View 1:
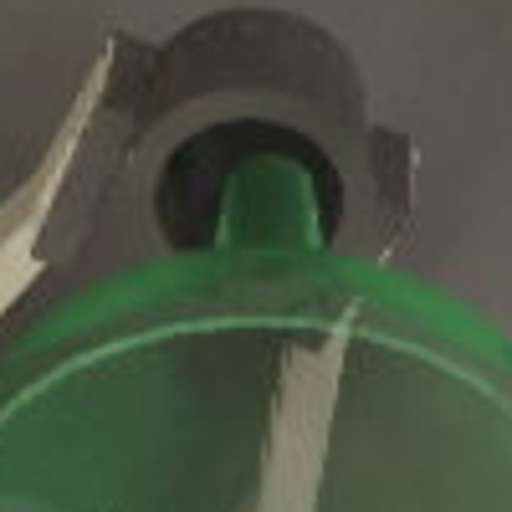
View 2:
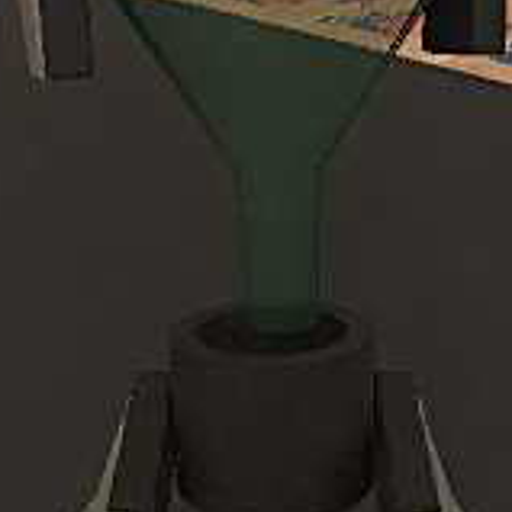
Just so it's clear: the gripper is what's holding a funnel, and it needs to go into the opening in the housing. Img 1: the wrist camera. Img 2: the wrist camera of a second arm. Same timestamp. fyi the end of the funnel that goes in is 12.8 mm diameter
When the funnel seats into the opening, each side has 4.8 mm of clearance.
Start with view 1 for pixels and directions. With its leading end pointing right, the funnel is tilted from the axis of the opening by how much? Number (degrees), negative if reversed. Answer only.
0

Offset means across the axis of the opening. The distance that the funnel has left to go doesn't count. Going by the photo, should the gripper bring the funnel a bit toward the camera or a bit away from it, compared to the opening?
A bit away from the camera, 1.7 mm.

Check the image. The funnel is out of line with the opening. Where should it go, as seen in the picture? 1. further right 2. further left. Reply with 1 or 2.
2

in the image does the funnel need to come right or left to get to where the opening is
left
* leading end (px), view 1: (269, 192)
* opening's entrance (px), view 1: (249, 202)
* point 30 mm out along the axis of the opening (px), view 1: (243, 351)
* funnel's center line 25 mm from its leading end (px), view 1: (267, 312)
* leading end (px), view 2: (281, 321)
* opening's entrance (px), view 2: (271, 329)
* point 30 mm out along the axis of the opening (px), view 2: (265, 125)
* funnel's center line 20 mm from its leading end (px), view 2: (278, 189)
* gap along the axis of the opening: 0.3 mm
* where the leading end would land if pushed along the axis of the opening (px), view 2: (281, 323)
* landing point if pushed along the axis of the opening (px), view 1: (269, 190)

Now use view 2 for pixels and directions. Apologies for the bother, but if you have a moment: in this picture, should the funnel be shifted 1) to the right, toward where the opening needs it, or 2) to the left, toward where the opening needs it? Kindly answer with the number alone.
2
